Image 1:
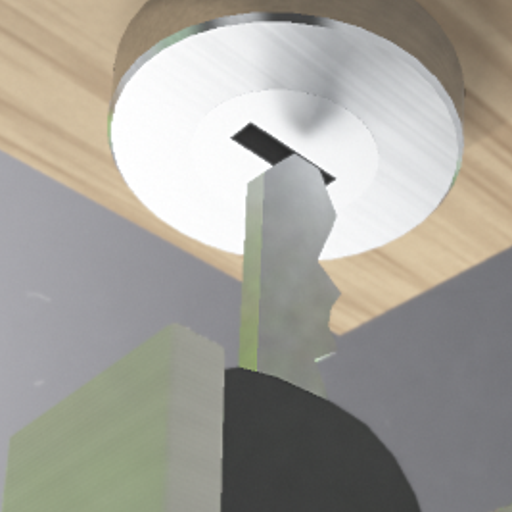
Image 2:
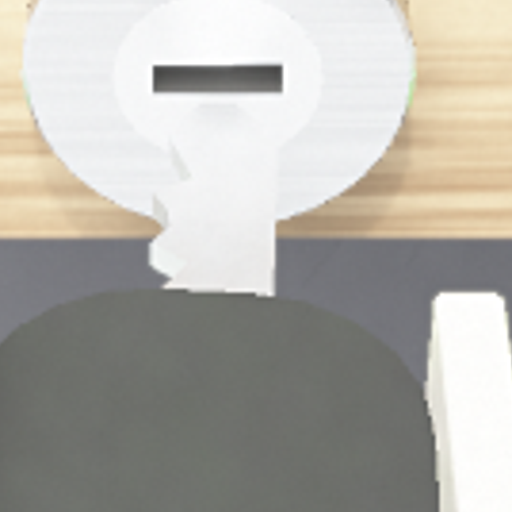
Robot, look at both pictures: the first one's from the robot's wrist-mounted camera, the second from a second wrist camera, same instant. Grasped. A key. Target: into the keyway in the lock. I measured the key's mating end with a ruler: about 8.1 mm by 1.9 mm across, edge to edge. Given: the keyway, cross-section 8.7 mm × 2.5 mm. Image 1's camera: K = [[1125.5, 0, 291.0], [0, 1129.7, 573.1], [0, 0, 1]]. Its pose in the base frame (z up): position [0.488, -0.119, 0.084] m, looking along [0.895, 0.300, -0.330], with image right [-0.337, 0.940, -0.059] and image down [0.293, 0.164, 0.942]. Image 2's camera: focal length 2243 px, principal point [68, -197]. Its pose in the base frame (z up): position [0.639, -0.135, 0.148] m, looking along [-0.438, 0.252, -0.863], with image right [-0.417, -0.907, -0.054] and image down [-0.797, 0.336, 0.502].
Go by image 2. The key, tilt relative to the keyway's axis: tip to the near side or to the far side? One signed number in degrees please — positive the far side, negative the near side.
0
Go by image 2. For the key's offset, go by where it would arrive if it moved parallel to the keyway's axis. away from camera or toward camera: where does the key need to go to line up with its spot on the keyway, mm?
toward camera, 1.7 mm
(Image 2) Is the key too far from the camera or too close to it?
Too far from the camera, by 1.7 mm.
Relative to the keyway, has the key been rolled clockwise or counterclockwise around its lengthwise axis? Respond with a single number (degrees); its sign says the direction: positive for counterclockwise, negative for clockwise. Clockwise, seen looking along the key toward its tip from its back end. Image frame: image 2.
-1
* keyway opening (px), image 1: [284, 158]
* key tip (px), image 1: [298, 167]
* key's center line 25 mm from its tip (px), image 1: [289, 485]
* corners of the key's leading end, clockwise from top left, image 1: [277, 165], [294, 153], [318, 168], [301, 180]
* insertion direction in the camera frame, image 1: [0.06, -0.94, 0.33]
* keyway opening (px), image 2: [217, 79]
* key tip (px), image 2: [218, 115]
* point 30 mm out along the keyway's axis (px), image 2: [219, 408]
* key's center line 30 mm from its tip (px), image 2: [195, 453]
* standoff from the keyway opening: 1.8 mm
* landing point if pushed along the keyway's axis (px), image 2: [217, 99]
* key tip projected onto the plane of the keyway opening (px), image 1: [299, 147]
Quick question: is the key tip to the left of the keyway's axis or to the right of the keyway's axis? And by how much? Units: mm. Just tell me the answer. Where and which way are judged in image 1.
right, 1.0 mm
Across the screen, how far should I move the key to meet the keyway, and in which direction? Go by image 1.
1.0 mm to the left
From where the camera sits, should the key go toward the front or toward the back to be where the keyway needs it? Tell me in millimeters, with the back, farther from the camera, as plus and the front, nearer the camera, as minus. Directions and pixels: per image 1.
+1.3 mm
